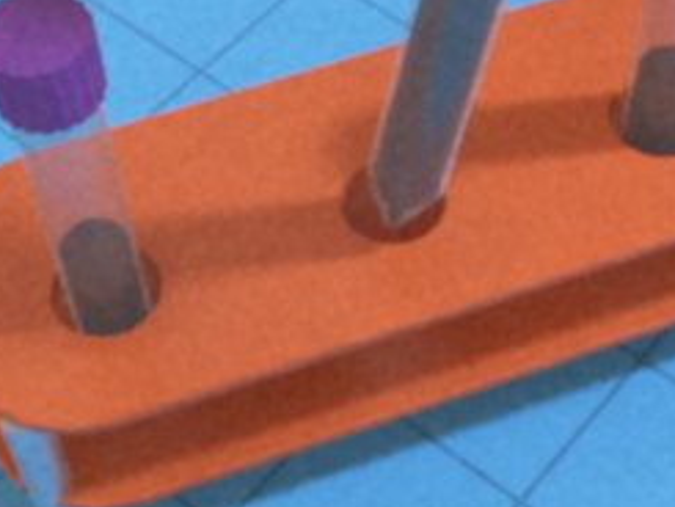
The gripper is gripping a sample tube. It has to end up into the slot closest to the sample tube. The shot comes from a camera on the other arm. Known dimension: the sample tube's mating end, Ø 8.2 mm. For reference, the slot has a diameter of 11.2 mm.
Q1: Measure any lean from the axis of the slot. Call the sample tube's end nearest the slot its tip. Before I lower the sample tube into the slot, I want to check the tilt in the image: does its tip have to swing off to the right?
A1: Yes
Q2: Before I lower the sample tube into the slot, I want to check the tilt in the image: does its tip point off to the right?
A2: No
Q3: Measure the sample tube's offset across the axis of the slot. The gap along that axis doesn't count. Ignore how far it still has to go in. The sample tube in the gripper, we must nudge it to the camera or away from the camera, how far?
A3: Away from the camera, 2.8 mm.
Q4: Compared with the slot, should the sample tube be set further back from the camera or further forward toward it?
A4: Further back
